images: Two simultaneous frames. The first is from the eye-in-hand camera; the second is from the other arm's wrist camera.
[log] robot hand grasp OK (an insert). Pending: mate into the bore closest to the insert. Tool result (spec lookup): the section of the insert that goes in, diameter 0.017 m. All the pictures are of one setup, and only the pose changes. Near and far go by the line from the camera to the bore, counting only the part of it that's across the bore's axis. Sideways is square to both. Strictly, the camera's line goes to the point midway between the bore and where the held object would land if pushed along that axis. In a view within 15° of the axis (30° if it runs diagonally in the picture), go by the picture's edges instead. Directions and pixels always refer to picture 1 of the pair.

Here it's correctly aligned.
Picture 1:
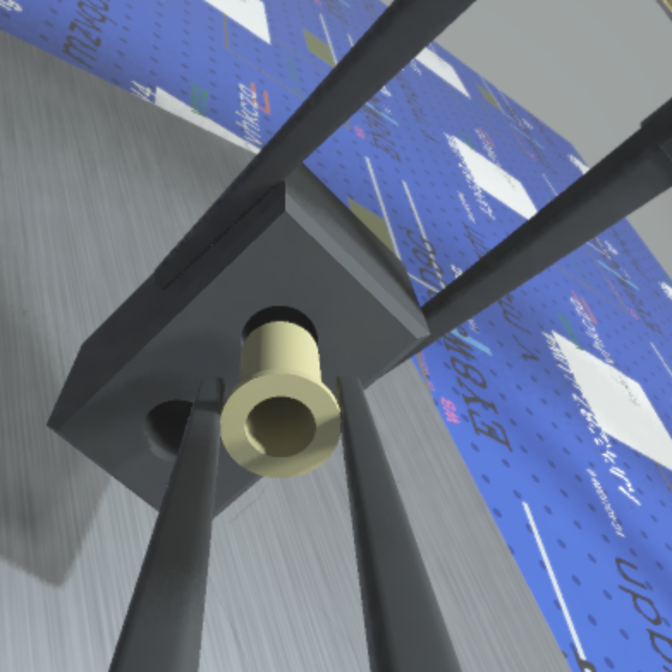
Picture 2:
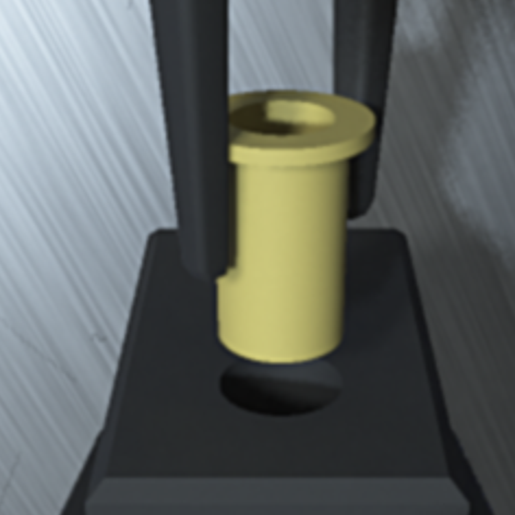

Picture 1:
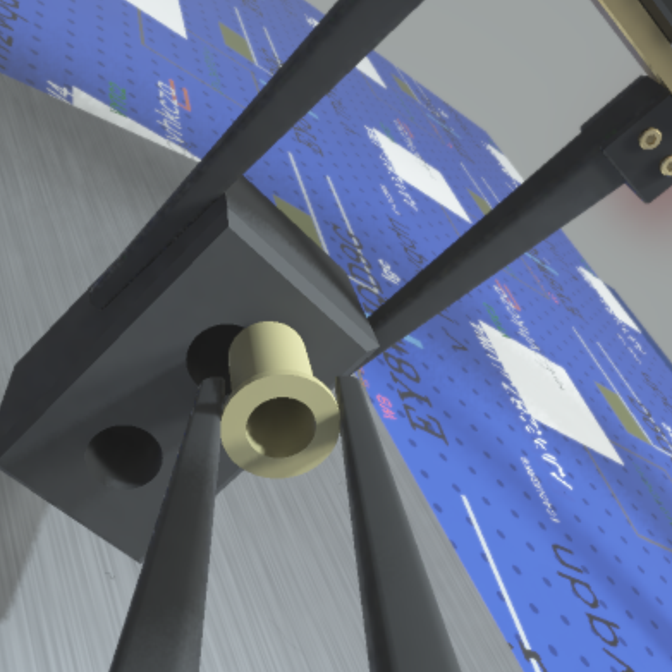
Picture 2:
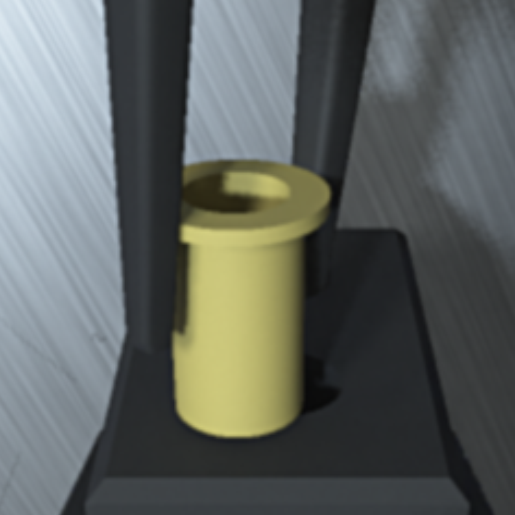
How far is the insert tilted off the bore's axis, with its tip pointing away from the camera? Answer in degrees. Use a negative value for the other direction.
0
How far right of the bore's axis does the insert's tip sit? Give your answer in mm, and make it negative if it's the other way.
9.0

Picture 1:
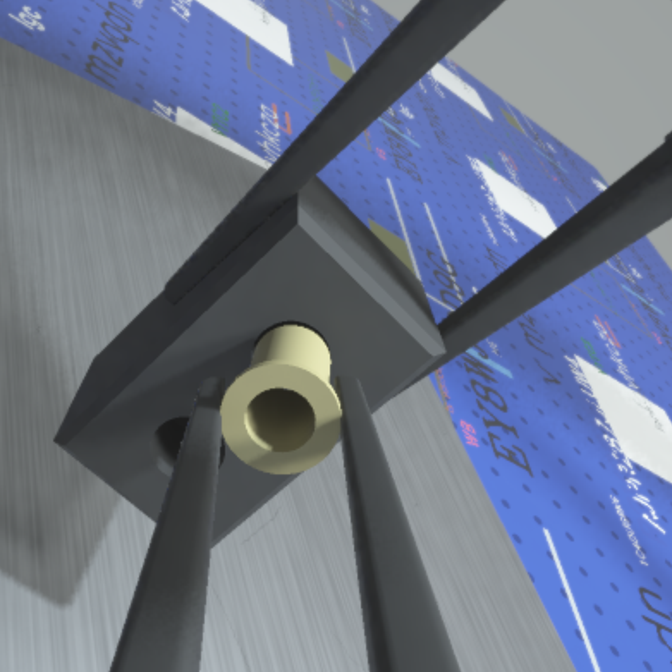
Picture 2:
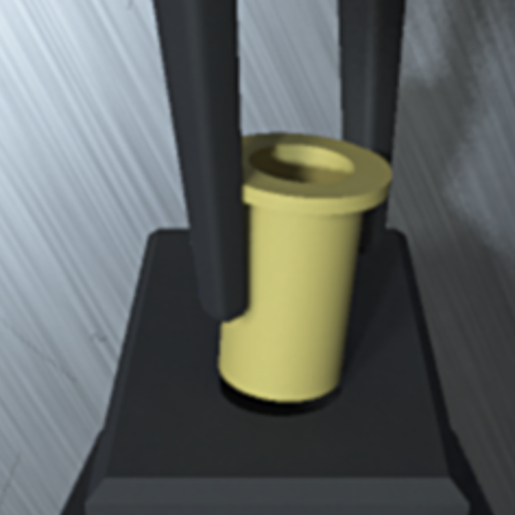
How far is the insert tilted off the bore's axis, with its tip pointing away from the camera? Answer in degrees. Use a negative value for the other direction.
3
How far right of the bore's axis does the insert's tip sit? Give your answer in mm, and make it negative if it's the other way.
0.2

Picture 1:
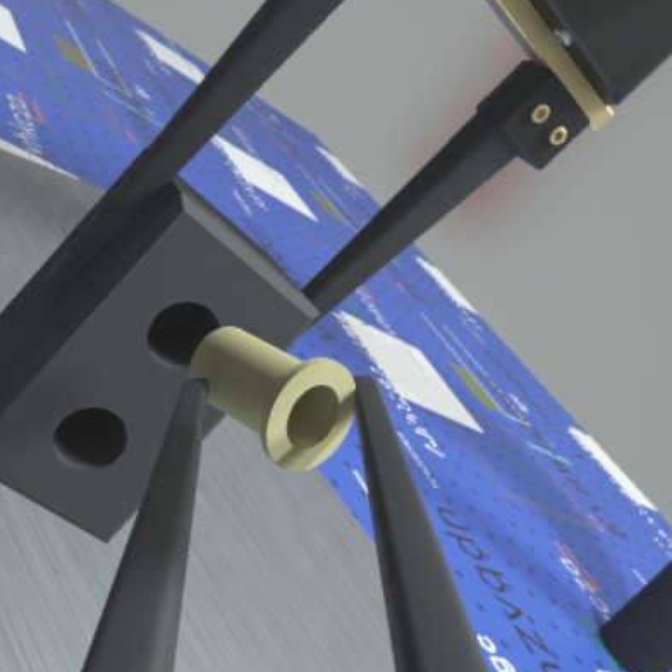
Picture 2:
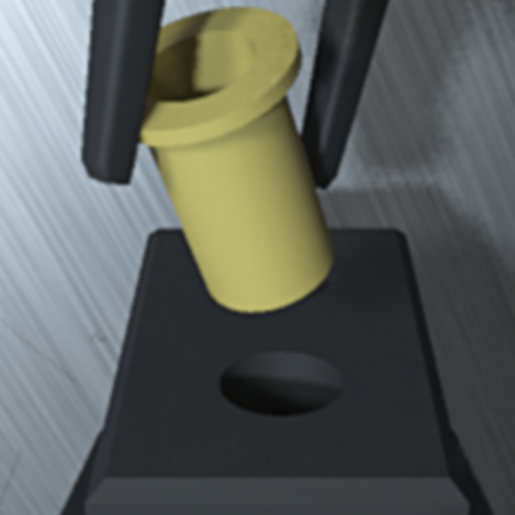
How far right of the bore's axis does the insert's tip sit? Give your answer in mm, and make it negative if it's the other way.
4.5
